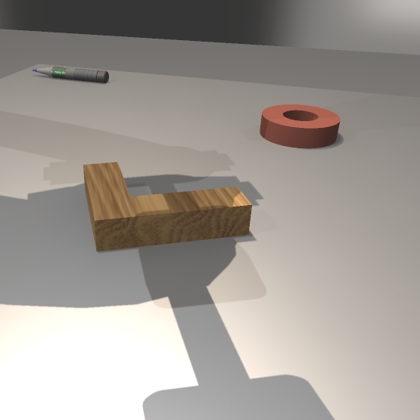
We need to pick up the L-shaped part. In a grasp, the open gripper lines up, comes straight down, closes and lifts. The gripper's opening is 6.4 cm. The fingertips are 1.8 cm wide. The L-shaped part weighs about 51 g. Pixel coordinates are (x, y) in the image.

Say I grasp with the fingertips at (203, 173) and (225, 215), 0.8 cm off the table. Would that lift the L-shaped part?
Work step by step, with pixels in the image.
Way in: a finger hits the L-shaped part at (240, 197).
Answer: No
